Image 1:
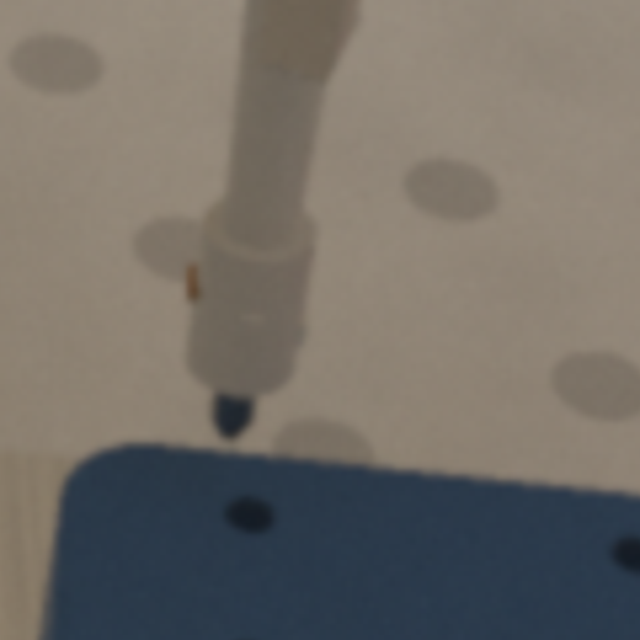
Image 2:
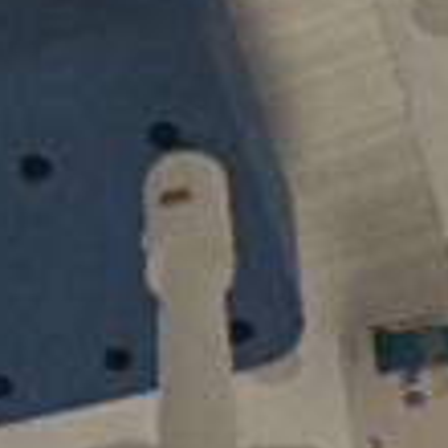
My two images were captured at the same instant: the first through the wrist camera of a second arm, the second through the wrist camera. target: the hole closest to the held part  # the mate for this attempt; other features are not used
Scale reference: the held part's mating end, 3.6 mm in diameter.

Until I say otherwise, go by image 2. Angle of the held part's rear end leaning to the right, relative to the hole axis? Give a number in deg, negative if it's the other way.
+3
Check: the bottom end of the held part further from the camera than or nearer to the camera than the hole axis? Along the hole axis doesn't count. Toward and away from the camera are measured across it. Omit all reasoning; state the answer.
Nearer
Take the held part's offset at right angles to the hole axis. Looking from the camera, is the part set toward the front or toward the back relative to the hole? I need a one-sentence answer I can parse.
It is set toward the front.
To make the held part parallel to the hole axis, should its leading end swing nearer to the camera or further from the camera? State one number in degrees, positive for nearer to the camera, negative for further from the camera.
+3
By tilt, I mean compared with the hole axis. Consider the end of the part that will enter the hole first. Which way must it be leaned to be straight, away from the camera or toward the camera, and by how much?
Toward the camera, 3°
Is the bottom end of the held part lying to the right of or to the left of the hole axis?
Right
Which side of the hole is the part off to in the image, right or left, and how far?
Right, 2.3 mm
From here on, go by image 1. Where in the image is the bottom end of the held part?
(229, 435)
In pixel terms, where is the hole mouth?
(250, 515)
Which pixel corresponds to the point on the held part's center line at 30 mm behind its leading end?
(275, 119)
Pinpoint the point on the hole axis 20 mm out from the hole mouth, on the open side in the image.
(289, 328)
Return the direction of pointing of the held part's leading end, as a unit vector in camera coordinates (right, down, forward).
[-0.06, 0.67, 0.74]
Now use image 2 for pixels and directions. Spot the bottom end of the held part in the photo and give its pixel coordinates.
(183, 143)
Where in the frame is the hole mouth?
(164, 136)
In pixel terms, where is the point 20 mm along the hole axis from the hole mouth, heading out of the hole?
(158, 262)
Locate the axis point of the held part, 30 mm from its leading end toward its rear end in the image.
(193, 346)
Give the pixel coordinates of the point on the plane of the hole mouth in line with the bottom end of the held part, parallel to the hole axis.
(184, 112)
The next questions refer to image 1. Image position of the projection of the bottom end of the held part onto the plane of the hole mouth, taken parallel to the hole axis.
(219, 483)
